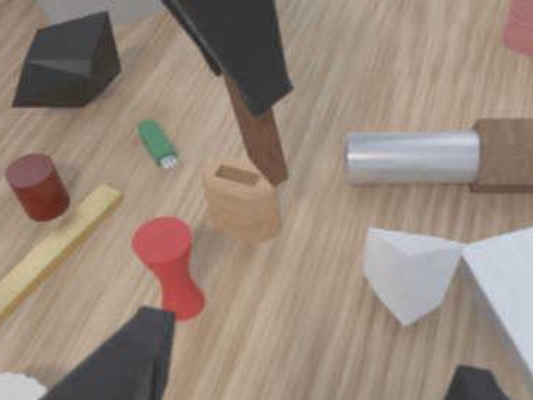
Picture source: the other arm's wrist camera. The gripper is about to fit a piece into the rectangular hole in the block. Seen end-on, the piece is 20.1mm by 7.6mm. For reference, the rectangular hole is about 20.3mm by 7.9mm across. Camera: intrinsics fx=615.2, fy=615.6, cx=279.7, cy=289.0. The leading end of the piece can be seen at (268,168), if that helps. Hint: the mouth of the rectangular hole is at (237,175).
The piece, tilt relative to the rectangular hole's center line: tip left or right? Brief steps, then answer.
Tip at (268,168)
20 mm back along its center line: (258,132)
If it were straight, that would be at (264,129)
The difference has a component of 5.9 px left
At about 2.64 px/mm, that's 5.9 / 2.64 = 2.2 mm
Its rear end leans asin(2.2 / 20) = 6° that way, so its tip points right
=> right
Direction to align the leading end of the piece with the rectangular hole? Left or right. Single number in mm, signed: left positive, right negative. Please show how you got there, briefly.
Tip at (268,168), rectangular hole at (237,175)
Gap along the axis ≈ 15.7 mm
Pushed straight in, it lands at (271,195)
Its miss has a component of 30.9 px right
Scale that way ≈ 2.31 px/mm
Offset = 30.9 / 2.31 = 13.4 mm
=> 13.4
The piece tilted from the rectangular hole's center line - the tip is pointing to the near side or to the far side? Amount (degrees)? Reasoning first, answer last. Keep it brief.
Tip at (268,168)
20 mm back along its center line: (258,132)
If it were straight, that would be at (264,129)
The difference has a component of 2.6 px to the near side
At about 1.73 px/mm, that's 2.6 / 1.73 = 1.5 mm
Its rear end leans asin(1.5 / 20) = 4° that way, so its tip points to the far side
=> far side, 4 degrees
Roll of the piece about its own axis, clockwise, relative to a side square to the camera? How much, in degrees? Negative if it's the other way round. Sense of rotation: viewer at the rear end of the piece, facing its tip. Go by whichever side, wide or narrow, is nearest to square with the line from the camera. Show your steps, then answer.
Across its tip, its midline runs from (260,173) to (276,163)
Square to the camera, that would run from (259,170) to (277,165)
So it's rolled about 20° counterclockwise
=> -20
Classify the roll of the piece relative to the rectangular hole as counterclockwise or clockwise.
clockwise
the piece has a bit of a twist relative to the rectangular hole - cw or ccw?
cw
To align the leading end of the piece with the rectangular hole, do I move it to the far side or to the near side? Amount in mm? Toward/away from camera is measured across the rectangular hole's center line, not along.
far side, 15.2 mm
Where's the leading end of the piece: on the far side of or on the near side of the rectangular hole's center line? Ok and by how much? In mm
near side, 15.2 mm
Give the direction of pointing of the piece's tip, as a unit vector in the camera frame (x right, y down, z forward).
[0.17, 0.50, 0.85]
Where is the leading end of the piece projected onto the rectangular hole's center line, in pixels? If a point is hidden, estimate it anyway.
(232,147)
